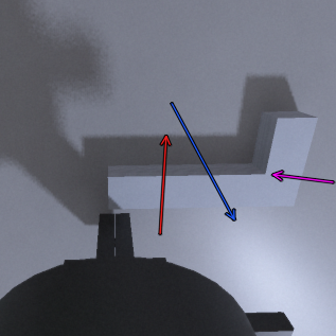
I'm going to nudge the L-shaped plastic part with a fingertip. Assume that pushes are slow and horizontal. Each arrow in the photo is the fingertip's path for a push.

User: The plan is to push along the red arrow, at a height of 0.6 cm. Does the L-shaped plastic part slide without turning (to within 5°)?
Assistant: No
